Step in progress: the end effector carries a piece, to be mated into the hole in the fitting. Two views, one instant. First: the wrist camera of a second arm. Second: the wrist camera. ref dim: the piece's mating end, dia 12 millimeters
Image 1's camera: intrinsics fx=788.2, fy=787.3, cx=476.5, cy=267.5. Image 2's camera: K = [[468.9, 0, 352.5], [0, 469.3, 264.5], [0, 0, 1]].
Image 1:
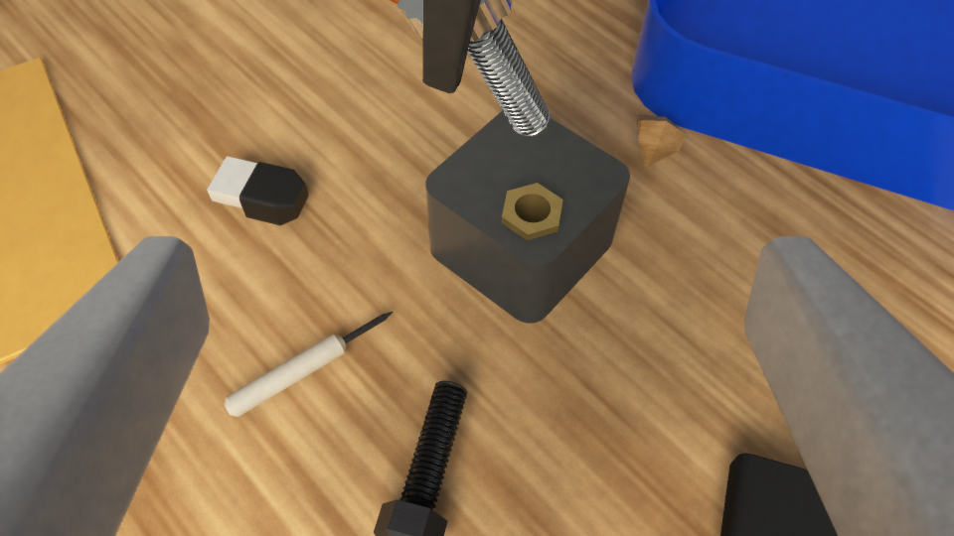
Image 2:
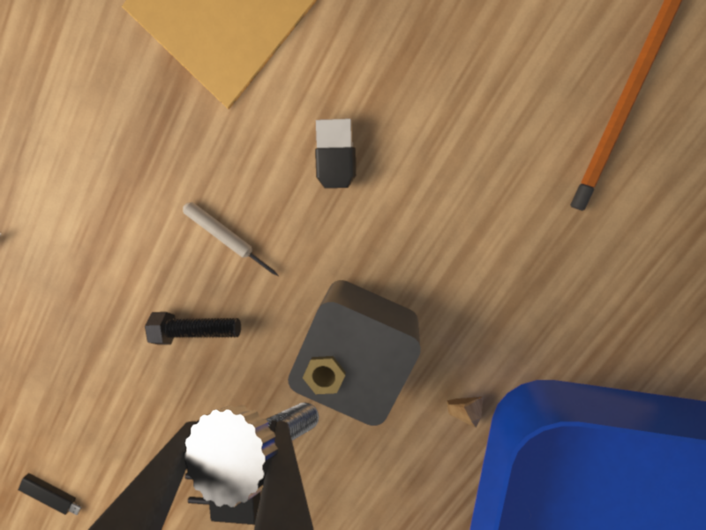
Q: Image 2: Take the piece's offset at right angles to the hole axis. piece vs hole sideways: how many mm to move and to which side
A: 1 mm, right
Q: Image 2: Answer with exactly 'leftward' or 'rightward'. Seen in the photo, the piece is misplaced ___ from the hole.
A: leftward
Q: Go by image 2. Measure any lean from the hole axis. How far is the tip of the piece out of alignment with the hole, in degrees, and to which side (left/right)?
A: 18.5 degrees, right
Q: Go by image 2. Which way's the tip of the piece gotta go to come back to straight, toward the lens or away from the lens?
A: Toward
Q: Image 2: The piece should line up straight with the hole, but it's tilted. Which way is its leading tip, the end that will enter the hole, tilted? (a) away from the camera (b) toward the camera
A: a
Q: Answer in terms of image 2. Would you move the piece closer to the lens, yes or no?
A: No
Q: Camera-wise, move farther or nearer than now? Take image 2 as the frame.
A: Farther
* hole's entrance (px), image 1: (532,208)
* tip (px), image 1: (531,120)
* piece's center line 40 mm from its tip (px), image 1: (483,34)
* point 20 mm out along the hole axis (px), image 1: (537,170)
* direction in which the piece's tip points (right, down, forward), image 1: [0.37, 0.40, 0.84]
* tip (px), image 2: (306,416)
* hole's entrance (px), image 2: (323,376)
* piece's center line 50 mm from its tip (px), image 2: (244,447)
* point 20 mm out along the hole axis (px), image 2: (316,396)
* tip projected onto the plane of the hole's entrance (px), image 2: (323,370)
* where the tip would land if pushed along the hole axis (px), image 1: (522,206)
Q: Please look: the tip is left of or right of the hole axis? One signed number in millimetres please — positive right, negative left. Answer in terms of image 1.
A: -3
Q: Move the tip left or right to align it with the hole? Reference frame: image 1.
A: right
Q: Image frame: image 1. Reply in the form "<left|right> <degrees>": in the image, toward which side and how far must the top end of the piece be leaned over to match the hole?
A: right 21.0
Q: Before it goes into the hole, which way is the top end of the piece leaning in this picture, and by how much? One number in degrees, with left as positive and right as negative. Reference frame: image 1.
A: 21.0°
